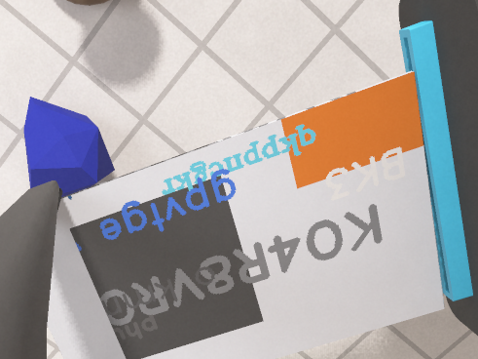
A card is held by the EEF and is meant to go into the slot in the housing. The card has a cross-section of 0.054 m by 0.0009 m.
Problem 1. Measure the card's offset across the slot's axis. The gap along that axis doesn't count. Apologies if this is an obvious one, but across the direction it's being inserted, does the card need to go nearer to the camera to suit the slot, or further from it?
nearer

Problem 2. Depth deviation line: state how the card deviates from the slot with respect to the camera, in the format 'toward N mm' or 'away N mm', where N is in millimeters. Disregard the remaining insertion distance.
away 2.6 mm

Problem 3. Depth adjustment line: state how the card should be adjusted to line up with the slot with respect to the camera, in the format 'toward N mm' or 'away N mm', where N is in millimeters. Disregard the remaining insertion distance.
toward 2.6 mm

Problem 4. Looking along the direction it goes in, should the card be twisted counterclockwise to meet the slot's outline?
Yes.

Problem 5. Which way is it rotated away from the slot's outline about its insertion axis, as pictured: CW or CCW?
CW

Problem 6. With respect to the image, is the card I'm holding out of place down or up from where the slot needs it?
down

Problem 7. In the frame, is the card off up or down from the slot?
down

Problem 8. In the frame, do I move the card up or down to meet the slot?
up
